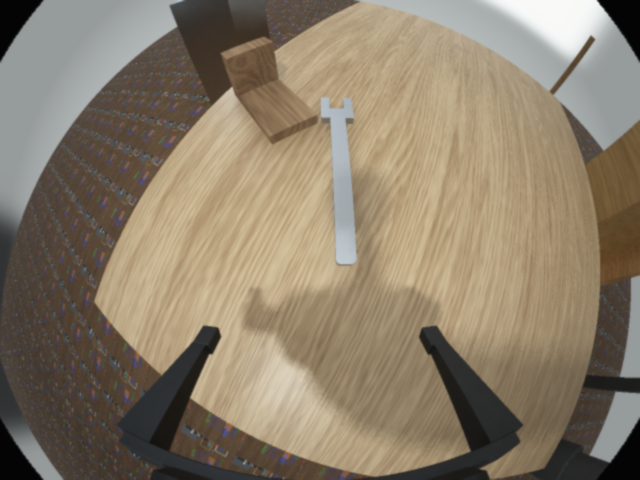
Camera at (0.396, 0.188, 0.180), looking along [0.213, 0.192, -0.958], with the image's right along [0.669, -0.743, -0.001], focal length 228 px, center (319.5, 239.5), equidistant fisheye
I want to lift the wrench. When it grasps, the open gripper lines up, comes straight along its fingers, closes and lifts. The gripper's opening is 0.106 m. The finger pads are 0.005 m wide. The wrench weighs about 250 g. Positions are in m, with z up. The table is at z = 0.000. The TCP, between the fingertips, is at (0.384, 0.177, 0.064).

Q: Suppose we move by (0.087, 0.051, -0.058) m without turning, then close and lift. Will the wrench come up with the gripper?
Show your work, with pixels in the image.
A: Open fingertips: (281, 205) and (402, 206)
Their height above the table: 0.006 m
Way in: clear.
The fingers overlap it by 0.005 m from their tips.
Width at the pads: 0.015 m
Once gripped, the pads press on it head-on.
Weight: about 250 g
Center of mass: (340, 156)
The pads can hold that.
Answer: Yes.

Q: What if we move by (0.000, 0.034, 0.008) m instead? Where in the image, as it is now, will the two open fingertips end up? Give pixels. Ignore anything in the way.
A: (176, 286) and (378, 292)

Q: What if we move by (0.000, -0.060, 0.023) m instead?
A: (299, 429) and (503, 392)
